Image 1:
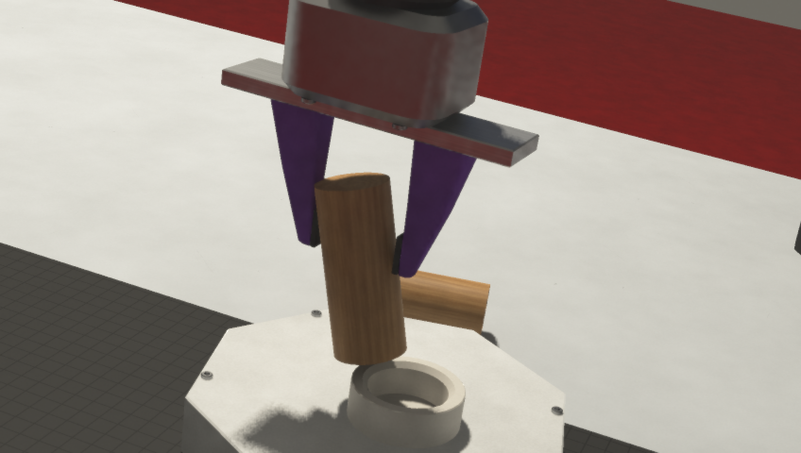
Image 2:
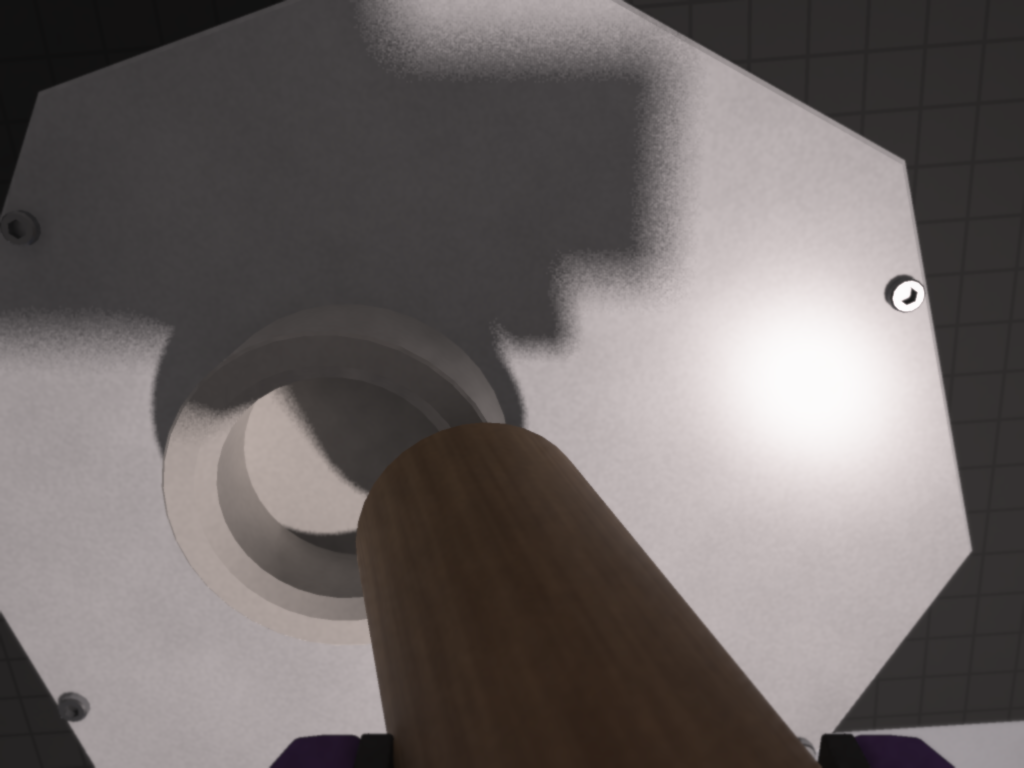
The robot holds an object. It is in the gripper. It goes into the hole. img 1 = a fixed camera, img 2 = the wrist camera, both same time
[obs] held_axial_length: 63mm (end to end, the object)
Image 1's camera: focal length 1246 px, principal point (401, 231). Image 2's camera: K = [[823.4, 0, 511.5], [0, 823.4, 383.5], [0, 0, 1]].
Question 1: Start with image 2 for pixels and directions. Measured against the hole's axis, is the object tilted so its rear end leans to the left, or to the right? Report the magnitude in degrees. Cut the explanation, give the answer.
14° right
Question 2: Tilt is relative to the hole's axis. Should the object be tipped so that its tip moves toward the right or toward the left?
Its tip should move toward the right.
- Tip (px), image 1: (370, 351)
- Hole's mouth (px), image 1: (408, 383)
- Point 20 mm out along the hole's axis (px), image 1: (416, 334)
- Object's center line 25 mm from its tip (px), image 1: (363, 285)
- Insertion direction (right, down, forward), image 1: [-0.14, 0.92, 0.38]
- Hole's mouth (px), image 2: (335, 500)
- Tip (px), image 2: (476, 533)
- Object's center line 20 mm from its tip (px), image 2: (525, 640)
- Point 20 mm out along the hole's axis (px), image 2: (293, 593)
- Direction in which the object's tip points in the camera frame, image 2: [-0.26, -0.31, 0.92]
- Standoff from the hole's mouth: 7 mm
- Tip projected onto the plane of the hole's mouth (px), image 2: (478, 506)
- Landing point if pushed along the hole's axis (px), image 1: (368, 367)
